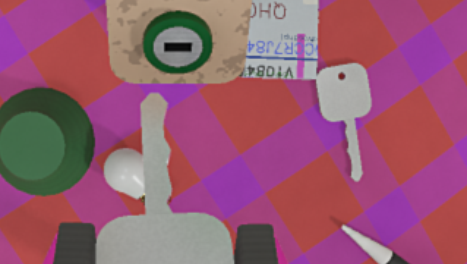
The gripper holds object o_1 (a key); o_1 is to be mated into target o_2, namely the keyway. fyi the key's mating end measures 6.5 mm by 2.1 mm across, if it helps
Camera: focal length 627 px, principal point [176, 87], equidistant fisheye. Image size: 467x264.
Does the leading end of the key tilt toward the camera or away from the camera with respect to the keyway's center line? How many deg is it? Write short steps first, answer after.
If it were straight, the key would be seen about 41° from end-on
It's seen about 52° from end-on
Its rear end leans 52 - 41 = 11° away from the camera, so its leading end points toward the camera
Answer: toward, 11 degrees
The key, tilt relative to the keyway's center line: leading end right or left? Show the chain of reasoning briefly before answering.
Leading end at [154, 95]
30 mm back along its center line: [161, 211]
If it were straight, that would be at [153, 196]
The difference has a component of 7.0 px right
At about 5.01 px/mm, that's 7.0 / 5.01 = 1.4 mm
Its rear end leans asin(1.4 / 30) = 3° that way, so its leading end points left
Answer: left
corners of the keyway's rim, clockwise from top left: [163, 42], [192, 42], [191, 51], [163, 51]
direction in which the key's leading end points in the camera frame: [-0.07, -0.78, 0.63]
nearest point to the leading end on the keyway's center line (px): [179, 96]
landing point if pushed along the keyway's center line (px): [154, 46]
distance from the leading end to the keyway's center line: 5.9 mm
